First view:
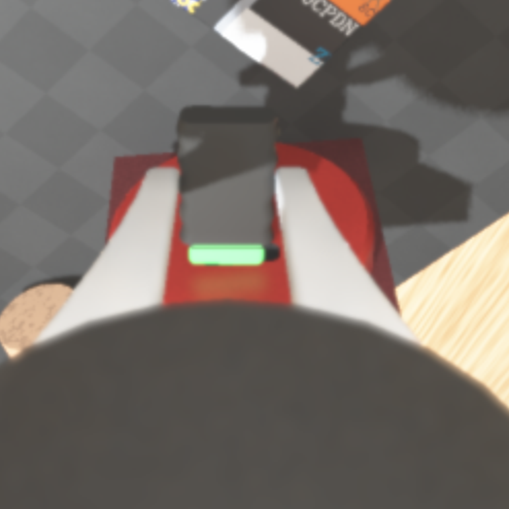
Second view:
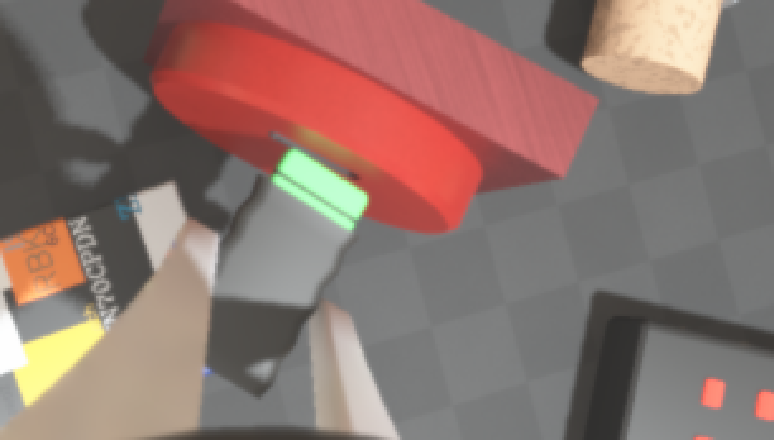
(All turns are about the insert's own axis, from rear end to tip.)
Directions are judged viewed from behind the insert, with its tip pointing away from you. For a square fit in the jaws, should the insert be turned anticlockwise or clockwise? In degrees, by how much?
0 deg
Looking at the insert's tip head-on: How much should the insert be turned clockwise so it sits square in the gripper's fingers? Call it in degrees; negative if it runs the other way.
0
